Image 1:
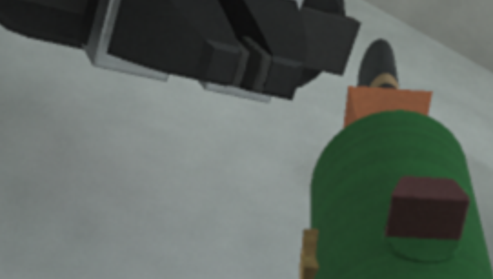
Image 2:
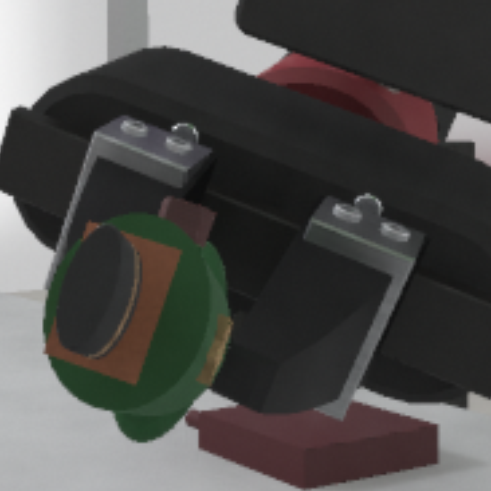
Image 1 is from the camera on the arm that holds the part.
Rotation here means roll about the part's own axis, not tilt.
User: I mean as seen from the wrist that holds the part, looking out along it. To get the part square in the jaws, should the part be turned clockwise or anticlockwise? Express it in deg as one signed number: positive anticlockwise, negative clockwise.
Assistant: 5
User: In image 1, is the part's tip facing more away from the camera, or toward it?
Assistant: Away
